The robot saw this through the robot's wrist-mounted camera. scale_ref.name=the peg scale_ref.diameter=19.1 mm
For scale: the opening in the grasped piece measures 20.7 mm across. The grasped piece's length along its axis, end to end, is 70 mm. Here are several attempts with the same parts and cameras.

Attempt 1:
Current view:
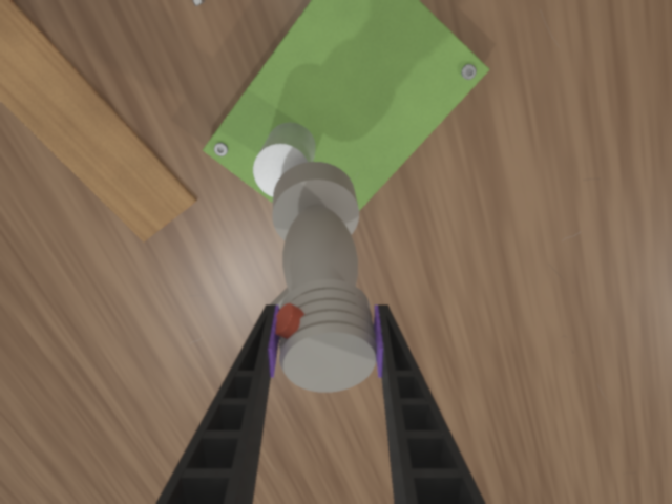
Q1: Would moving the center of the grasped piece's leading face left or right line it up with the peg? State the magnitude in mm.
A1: left, 13 mm
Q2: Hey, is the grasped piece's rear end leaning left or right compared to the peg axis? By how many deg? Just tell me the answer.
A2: right, 9°
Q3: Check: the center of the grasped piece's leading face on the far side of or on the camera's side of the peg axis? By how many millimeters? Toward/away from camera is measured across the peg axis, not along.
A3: far side, 4 mm
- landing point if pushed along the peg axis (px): (315, 191)
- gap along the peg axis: 6 mm

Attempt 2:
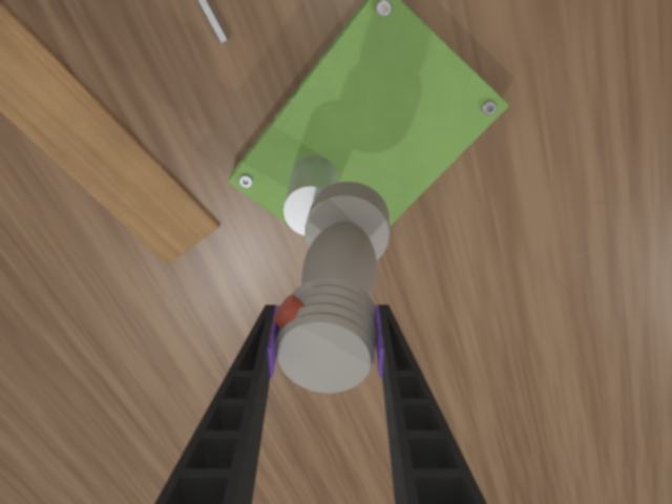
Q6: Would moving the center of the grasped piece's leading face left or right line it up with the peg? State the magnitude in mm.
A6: left, 13 mm
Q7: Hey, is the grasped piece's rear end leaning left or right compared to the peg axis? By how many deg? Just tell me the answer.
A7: left, 6°
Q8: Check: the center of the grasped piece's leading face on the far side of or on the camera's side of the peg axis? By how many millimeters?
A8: 0 mm
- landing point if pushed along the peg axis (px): (349, 211)
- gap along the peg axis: 5 mm

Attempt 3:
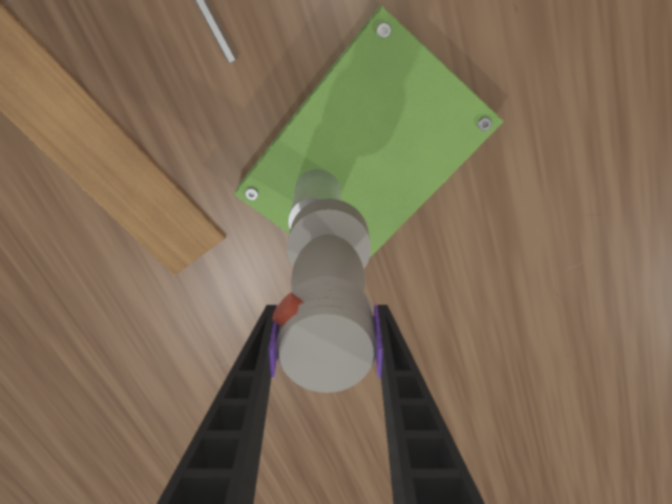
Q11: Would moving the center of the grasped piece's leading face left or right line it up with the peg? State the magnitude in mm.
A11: left, 5 mm
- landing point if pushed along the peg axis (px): (329, 223)
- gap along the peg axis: 11 mm

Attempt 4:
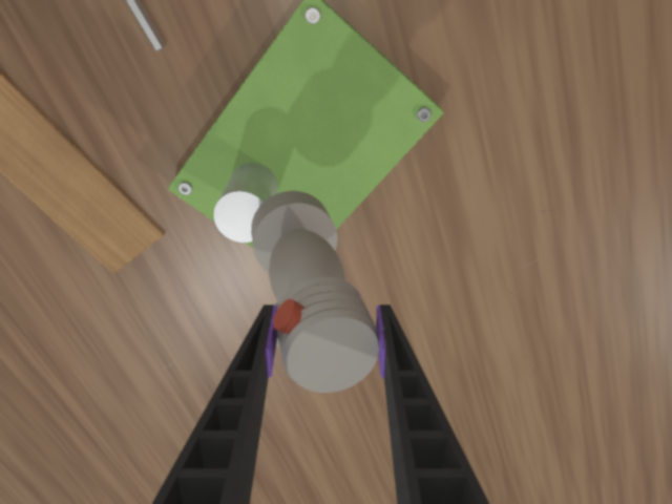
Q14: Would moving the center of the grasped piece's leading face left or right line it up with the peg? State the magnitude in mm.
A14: left, 17 mm
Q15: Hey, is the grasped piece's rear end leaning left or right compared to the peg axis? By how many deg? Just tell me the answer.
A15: right, 12°
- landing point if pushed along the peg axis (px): (292, 222)
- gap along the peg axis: 4 mm

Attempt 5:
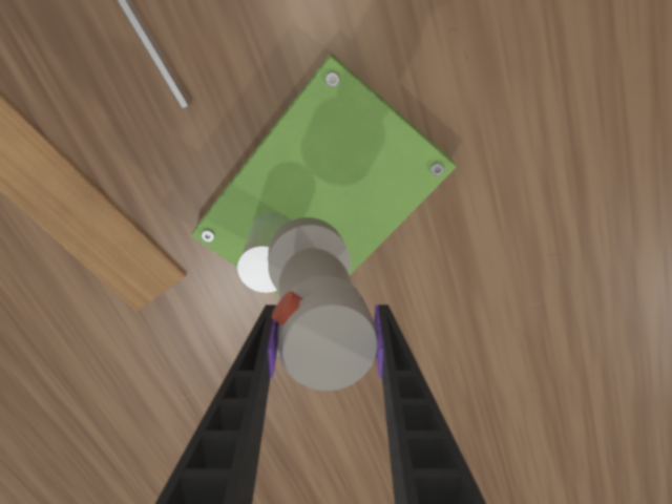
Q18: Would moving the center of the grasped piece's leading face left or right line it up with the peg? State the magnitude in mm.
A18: left, 14 mm
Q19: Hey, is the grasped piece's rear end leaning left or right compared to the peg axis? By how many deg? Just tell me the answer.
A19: right, 5°
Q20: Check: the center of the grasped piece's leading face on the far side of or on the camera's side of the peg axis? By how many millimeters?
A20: camera's side, 12 mm
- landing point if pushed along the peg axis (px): (307, 249)
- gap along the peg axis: 4 mm

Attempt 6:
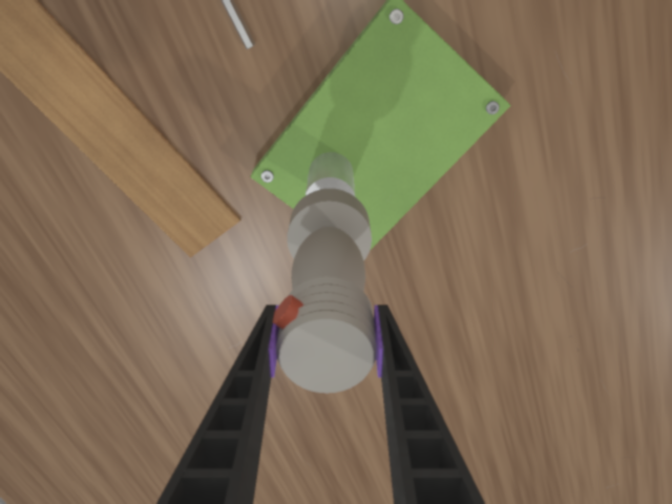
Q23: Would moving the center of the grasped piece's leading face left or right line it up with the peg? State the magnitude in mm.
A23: 0 mm
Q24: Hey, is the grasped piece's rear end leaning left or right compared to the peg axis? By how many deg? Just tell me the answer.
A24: 0°
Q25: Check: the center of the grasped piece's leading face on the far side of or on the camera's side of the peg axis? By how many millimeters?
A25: 0 mm
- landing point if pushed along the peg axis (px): (330, 201)
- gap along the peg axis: 21 mm

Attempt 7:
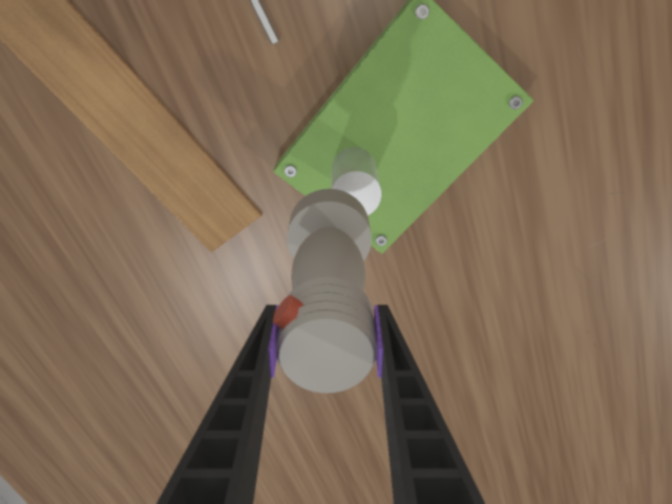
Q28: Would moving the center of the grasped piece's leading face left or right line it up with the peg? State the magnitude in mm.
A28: right, 10 mm
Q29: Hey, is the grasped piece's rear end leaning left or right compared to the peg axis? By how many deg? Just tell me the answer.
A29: 0°
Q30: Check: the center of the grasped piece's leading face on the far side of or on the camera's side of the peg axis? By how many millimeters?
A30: far side, 1 mm
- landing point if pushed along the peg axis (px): (330, 199)
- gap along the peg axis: 24 mm

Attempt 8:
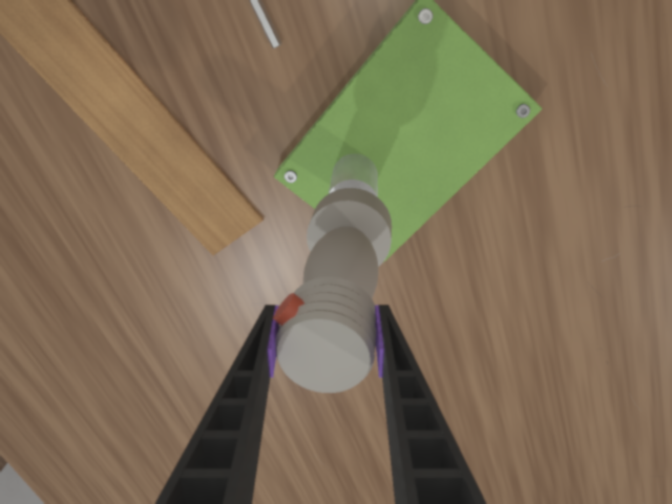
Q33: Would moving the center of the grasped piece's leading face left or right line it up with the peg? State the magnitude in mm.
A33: 0 mm
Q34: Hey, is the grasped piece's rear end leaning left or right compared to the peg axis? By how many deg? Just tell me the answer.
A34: left, 3°
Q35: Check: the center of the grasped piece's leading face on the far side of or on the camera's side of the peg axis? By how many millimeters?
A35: 0 mm
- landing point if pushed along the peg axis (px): (353, 203)
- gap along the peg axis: 19 mm
